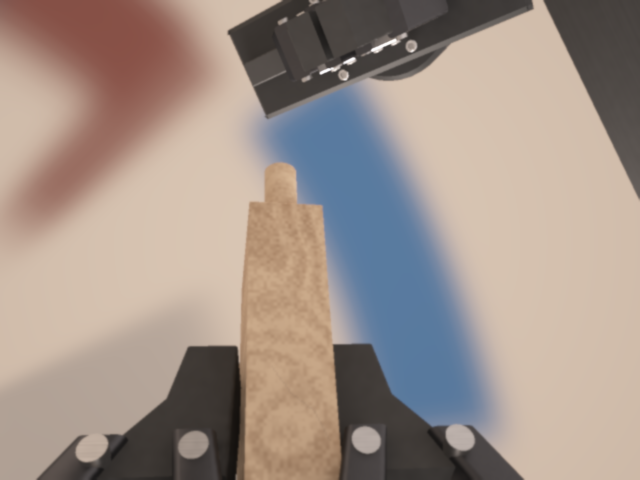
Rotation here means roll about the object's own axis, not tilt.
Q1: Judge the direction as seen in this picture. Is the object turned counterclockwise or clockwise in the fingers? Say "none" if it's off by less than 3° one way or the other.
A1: clockwise

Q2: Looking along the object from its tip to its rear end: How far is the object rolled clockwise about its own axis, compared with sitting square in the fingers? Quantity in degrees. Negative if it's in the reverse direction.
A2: -6

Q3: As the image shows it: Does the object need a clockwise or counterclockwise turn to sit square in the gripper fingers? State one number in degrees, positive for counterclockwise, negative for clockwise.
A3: 6
